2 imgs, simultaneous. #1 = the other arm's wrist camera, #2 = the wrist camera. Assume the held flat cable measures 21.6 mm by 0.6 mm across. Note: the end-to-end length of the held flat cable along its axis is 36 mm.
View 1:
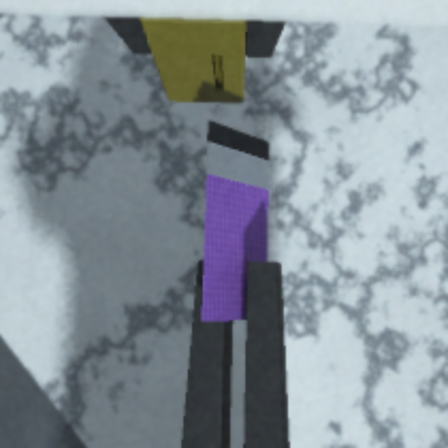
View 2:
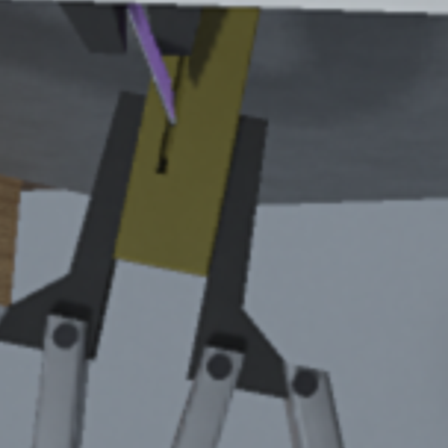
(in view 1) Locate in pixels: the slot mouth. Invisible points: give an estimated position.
(217, 74)
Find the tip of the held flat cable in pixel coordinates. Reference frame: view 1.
(240, 132)
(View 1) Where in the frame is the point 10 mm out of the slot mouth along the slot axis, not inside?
(216, 124)
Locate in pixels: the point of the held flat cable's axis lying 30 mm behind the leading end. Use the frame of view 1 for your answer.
(236, 287)
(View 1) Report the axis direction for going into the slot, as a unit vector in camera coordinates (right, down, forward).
[0.02, -0.98, 0.21]
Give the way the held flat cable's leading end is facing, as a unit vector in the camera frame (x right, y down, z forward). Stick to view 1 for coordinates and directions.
[0.02, -0.98, 0.21]
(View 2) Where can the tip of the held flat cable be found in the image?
(150, 68)
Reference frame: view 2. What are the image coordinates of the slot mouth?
(173, 110)
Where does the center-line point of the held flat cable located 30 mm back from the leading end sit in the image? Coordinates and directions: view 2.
(142, 20)
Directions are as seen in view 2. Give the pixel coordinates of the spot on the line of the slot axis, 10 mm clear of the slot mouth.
(172, 99)
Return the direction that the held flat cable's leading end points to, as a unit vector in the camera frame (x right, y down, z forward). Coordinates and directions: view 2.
[-0.02, 0.10, 0.99]
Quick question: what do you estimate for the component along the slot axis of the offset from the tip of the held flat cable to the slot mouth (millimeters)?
10 mm
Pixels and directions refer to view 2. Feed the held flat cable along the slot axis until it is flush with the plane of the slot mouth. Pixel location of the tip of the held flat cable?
(152, 82)
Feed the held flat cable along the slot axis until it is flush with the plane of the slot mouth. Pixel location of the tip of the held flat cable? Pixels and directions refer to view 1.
(241, 81)
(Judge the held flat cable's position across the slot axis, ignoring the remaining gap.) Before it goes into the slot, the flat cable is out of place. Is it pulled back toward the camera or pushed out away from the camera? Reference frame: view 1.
Pushed out
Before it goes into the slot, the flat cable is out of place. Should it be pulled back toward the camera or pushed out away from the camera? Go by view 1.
Pulled back
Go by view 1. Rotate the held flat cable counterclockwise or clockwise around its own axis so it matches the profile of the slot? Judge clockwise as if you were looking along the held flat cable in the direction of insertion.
clockwise
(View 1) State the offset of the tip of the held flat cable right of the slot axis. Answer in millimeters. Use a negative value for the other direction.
5
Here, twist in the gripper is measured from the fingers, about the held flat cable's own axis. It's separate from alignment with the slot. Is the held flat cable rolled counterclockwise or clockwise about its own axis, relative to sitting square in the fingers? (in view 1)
counterclockwise
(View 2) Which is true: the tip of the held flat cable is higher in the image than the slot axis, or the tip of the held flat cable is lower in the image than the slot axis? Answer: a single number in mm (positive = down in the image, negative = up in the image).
-5
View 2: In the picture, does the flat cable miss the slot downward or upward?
It misses upward in the picture.
